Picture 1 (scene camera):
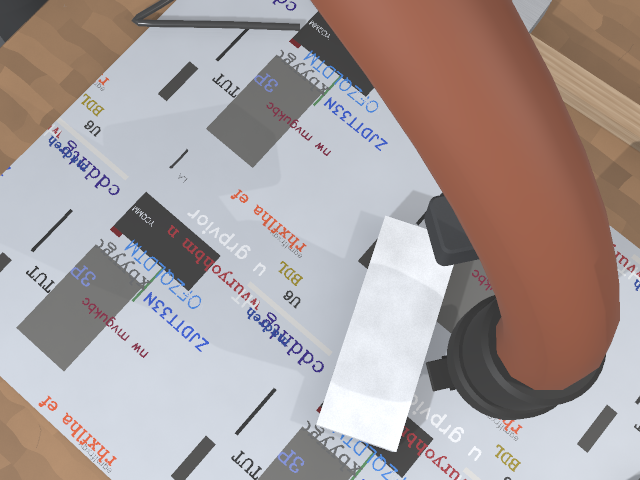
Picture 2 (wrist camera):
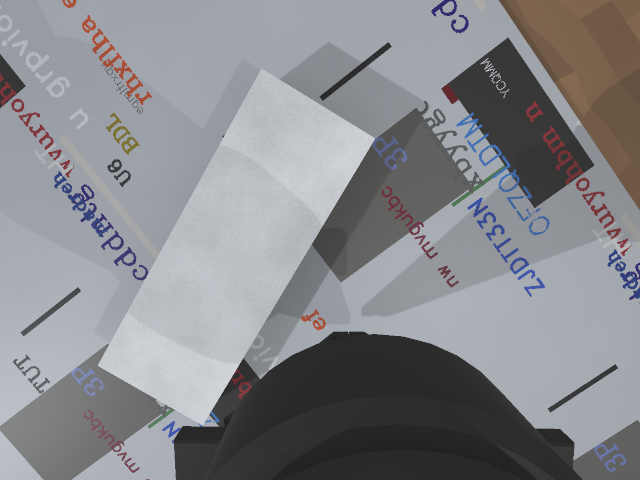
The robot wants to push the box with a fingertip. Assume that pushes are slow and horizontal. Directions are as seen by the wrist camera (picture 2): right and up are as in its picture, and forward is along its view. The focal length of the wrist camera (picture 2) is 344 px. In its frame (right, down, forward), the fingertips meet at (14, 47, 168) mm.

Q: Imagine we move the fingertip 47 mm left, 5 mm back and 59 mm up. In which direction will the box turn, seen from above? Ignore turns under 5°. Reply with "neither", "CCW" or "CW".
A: CCW

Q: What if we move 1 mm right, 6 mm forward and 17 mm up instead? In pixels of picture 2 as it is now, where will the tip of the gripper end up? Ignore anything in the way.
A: (349, 299)

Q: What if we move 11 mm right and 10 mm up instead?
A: (371, 316)

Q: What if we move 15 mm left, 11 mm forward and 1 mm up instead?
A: (318, 328)

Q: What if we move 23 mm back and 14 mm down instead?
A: (353, 383)
